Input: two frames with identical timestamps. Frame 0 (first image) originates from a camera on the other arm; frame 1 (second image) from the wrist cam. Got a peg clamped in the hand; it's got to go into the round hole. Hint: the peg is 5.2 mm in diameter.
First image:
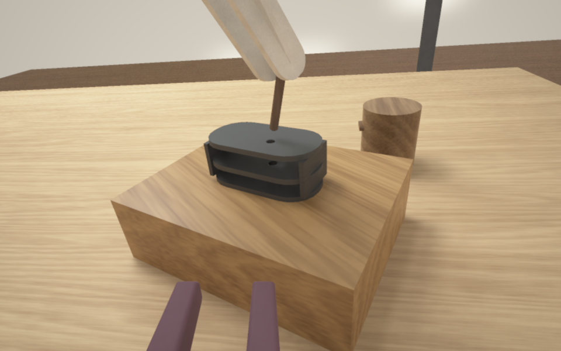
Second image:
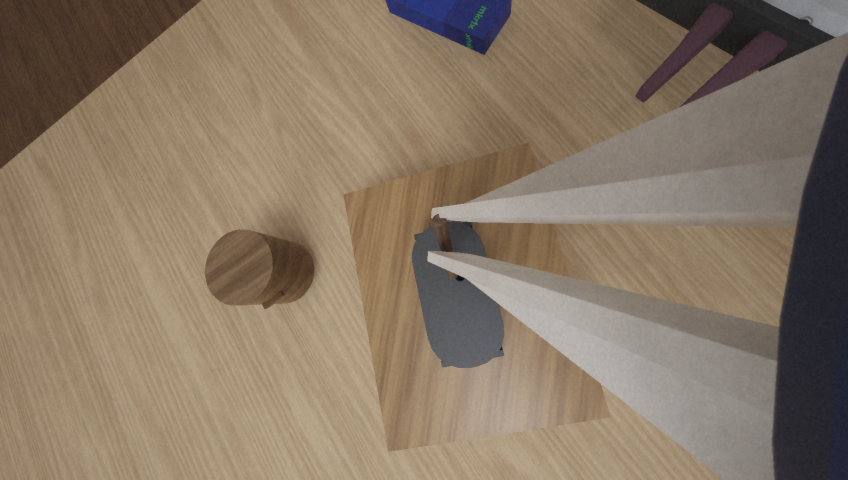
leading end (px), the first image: [273, 129]
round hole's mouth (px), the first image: [270, 141]
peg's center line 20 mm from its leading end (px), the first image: [277, 99]
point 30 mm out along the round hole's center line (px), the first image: [265, 91]
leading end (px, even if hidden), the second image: [452, 274]
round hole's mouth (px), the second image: [460, 275]
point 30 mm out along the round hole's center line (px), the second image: [454, 271]
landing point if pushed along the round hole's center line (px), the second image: [454, 275]
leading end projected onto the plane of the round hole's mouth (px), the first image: [274, 139]
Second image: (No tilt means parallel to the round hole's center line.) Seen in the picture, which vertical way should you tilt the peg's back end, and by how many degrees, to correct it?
Down, 17°
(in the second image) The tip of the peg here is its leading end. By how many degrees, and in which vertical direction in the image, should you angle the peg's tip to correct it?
17° up
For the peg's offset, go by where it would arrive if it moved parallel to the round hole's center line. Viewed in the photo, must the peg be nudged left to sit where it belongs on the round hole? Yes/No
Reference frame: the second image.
No
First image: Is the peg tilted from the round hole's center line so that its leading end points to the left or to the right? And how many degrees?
left, 11 deg
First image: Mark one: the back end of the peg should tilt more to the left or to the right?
left
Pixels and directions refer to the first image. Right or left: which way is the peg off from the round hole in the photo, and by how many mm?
Right, 2.4 mm
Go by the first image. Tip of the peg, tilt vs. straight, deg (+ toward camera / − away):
-13°
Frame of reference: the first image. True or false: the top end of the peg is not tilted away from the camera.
True
